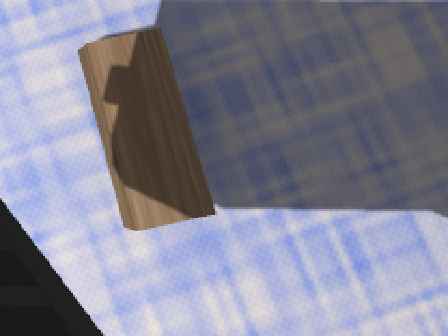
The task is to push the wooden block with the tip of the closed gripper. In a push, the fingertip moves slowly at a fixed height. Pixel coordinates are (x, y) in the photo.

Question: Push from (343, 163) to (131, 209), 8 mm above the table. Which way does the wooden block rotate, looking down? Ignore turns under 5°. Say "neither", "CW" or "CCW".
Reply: CW

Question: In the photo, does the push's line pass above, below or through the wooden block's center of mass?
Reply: Below it

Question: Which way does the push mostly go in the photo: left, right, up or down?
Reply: left
